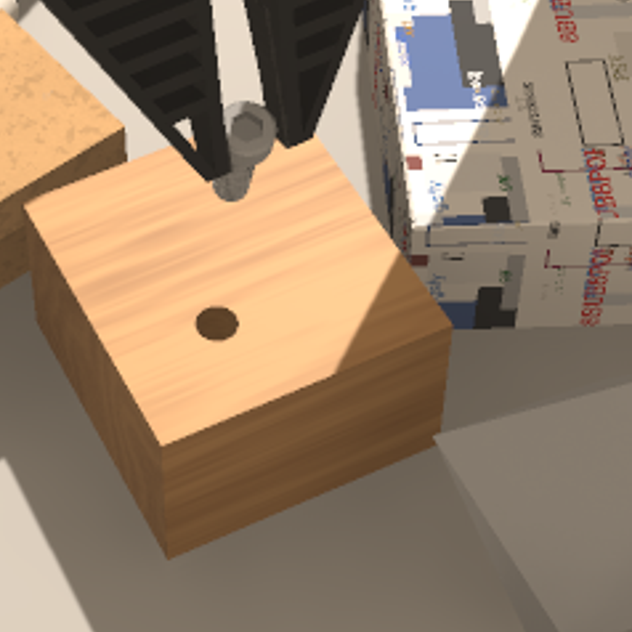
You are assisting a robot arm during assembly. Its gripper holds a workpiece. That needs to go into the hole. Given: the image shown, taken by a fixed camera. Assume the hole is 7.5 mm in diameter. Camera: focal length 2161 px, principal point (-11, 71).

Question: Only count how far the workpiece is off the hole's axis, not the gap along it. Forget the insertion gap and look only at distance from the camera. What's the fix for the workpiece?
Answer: Move it toward the camera.
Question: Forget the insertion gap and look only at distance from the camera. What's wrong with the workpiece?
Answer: Too far from the camera.
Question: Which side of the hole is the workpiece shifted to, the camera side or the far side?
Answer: The far side, 1.6 mm.
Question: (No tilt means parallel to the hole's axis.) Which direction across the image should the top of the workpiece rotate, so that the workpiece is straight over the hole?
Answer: Left
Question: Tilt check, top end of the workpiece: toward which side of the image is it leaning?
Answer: Right
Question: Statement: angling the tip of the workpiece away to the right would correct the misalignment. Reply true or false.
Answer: true
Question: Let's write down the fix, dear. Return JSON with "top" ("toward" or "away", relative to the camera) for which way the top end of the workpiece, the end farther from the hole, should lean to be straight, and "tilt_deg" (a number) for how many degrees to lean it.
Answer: {"top": "away", "tilt_deg": 15.7}
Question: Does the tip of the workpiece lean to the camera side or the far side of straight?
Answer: It leans to the far side, by 15.7°.
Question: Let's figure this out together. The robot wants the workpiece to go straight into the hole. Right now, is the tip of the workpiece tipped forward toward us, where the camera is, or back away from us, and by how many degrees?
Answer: Back away from us, 15.7 degrees.
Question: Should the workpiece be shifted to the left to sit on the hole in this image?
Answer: Yes
